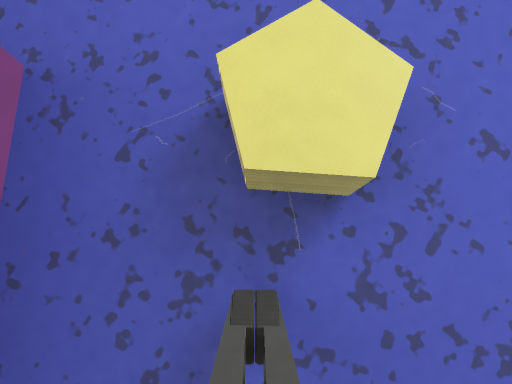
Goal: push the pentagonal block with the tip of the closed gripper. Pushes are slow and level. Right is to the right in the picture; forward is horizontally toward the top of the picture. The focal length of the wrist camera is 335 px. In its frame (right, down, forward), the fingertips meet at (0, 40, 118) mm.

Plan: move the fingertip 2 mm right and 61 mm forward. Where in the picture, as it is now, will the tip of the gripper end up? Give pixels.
(261, 140)

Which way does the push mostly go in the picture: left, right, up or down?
up

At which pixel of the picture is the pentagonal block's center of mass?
(306, 110)

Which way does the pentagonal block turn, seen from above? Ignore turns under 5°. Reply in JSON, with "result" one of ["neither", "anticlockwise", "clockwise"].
{"result": "clockwise"}
